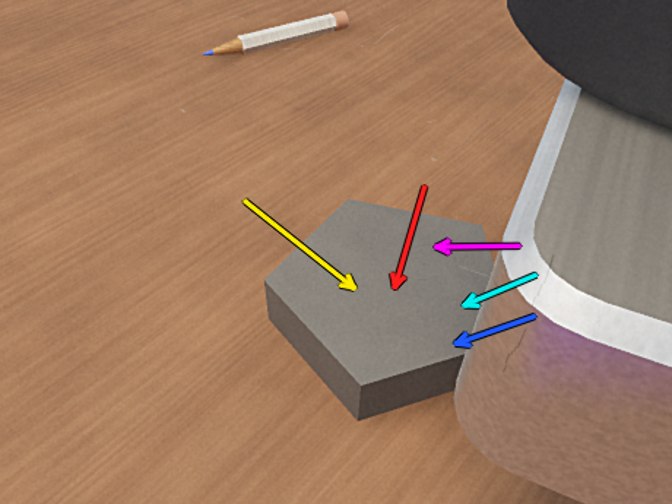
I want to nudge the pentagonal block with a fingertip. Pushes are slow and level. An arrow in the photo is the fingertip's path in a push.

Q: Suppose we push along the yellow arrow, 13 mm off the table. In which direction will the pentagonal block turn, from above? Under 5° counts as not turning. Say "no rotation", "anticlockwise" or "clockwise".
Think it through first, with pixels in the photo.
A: The push goes from (245, 201) to (353, 287).
In the photo, it goes mostly right.
The center of mass is at (390, 298). Projected to the push's height, it's at (391, 294).
The push's line passes below the center of mass.
Pushing right, below the center of mass, turns it counterclockwise.
Answer: anticlockwise
